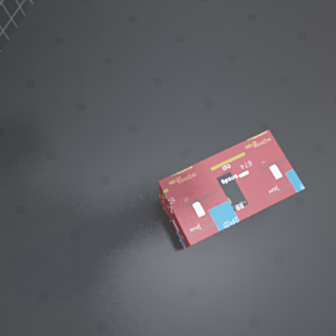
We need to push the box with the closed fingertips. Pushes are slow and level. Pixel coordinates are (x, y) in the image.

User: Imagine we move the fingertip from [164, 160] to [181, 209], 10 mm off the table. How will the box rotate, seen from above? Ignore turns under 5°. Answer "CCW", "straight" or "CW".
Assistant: CCW
